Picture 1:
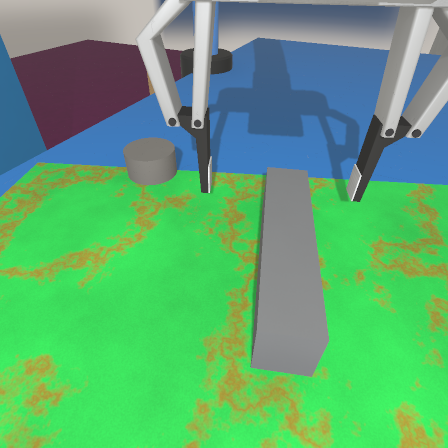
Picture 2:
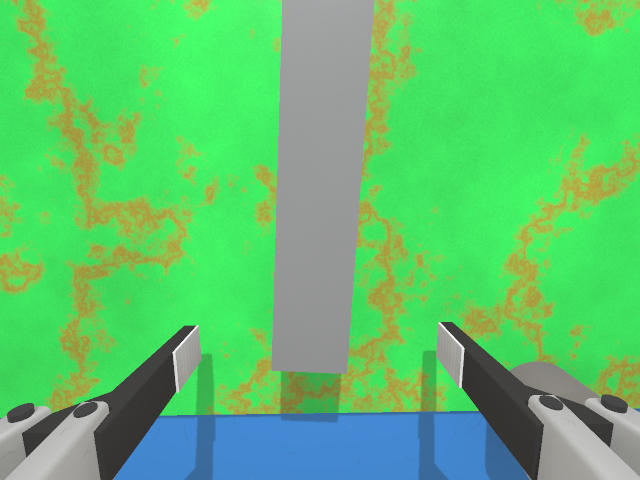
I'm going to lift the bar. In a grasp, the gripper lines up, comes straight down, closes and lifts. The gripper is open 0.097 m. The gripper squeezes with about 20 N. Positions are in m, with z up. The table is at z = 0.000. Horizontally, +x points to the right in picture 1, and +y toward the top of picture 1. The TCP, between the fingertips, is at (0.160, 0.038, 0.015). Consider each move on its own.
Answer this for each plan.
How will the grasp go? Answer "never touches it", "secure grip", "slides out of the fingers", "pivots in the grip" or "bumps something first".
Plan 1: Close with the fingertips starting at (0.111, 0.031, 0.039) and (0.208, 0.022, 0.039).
never touches it
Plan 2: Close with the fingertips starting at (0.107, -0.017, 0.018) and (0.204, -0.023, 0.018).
secure grip
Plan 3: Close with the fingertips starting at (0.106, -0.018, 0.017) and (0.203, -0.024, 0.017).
secure grip
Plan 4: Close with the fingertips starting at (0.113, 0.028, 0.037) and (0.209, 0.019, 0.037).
never touches it
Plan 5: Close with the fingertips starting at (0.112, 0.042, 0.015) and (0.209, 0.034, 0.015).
secure grip
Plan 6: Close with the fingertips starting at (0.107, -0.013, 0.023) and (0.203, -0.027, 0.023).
secure grip
